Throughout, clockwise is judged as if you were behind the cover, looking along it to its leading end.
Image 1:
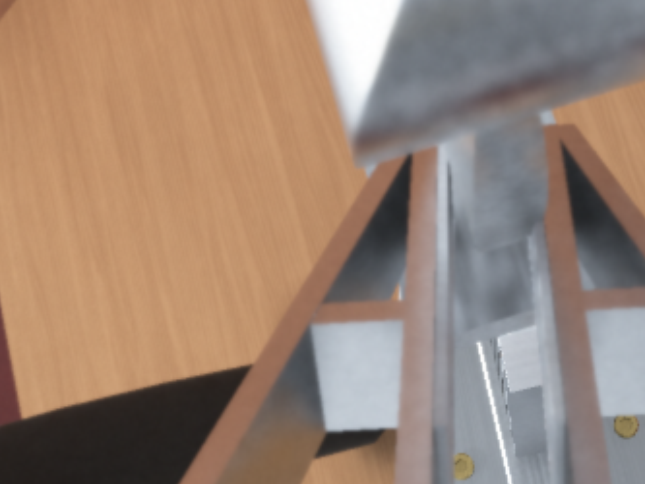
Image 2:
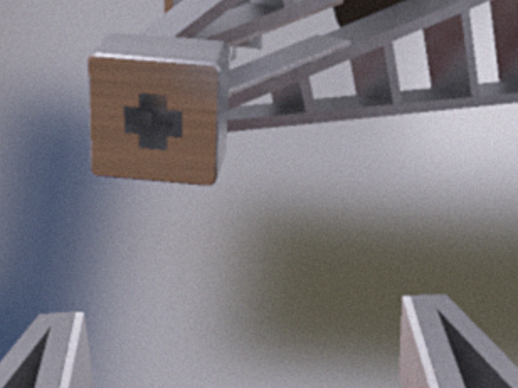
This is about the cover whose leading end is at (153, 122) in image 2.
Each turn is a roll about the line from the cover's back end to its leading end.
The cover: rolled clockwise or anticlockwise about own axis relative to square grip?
Anticlockwise

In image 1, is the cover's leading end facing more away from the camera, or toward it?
Away
